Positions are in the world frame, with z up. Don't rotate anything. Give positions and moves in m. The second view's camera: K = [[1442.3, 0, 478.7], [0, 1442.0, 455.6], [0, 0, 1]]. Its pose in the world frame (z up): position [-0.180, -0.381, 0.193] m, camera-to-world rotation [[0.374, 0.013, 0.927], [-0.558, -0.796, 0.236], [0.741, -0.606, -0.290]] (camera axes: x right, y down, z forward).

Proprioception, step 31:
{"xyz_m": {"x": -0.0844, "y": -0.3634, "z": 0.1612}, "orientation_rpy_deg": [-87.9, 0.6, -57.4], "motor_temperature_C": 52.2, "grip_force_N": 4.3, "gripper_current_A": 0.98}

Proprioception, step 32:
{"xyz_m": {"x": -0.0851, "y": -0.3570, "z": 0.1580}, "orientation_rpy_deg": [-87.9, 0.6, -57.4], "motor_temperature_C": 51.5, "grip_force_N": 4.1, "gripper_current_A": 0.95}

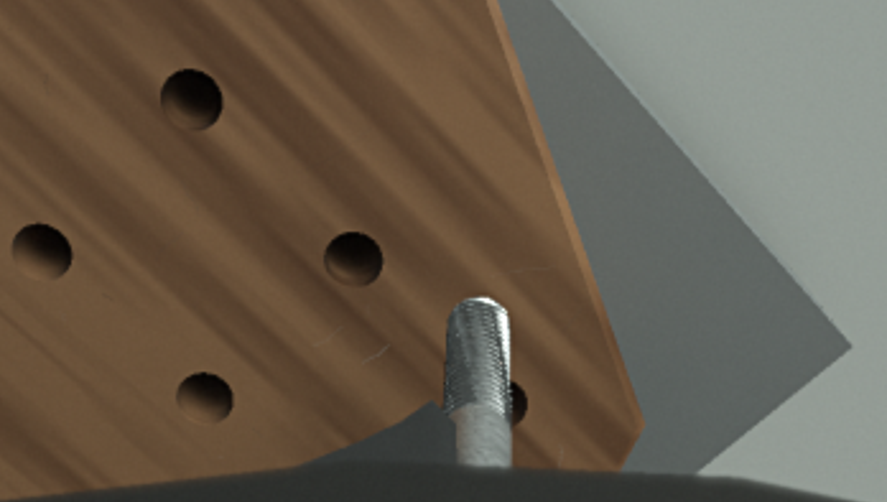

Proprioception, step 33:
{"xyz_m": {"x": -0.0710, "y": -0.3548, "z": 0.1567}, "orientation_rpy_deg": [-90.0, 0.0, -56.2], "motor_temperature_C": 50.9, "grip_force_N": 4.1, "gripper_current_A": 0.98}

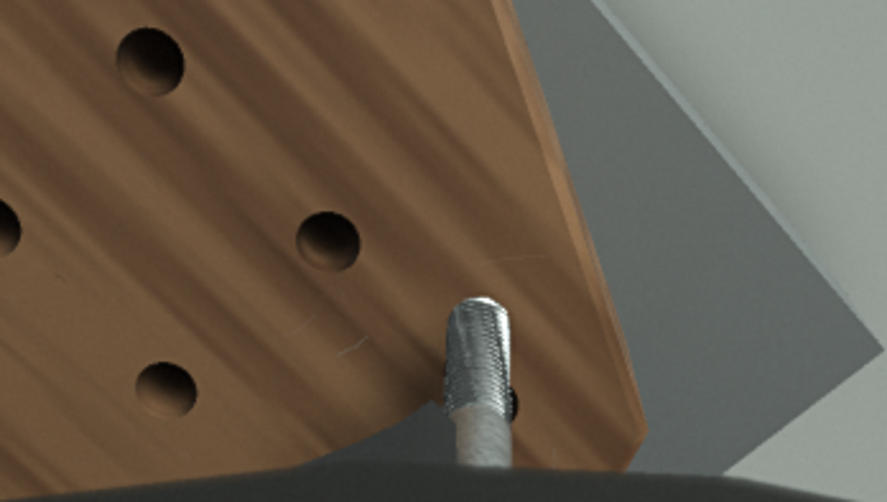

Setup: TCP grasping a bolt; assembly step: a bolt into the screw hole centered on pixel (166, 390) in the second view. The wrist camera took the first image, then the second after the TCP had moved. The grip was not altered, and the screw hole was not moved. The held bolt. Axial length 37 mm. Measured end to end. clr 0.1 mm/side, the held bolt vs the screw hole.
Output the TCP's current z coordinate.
0.1567 m
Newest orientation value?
[-90.0, 0.0, -56.2]
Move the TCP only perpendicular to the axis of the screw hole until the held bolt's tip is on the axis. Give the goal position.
{"x": -0.0790, "y": -0.3429, "z": 0.1272}
